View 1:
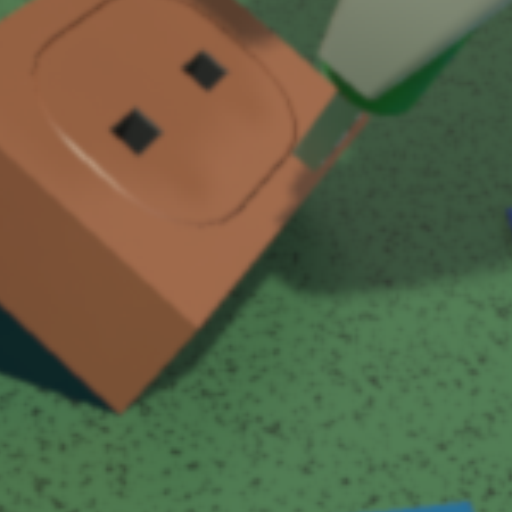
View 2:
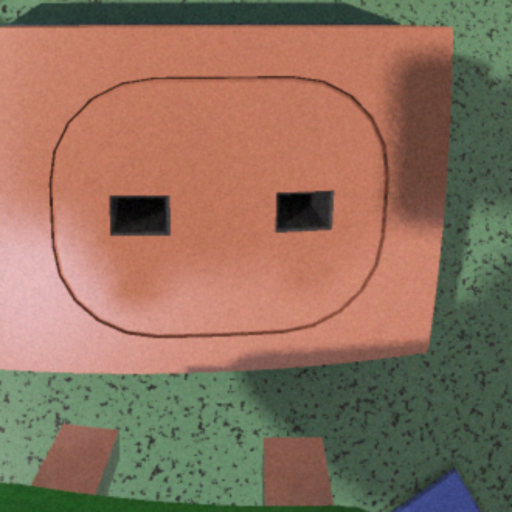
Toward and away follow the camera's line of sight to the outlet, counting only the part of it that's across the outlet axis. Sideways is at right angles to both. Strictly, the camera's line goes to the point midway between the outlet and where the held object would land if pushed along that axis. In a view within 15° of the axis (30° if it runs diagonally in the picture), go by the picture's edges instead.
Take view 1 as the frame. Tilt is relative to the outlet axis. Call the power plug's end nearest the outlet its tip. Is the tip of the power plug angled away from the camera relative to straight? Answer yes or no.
yes

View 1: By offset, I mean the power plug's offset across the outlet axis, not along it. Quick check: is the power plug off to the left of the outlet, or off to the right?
It's off to the right.

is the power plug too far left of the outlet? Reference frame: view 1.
no

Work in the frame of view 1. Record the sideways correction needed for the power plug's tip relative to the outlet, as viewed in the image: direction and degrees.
Left, 3.9°

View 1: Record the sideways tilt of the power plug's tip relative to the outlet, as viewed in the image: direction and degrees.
Right, 3.9°

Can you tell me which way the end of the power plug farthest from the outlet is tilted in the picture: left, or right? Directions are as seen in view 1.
Left

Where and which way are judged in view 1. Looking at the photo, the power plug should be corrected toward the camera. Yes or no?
No

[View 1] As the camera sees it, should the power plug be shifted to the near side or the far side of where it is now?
the far side
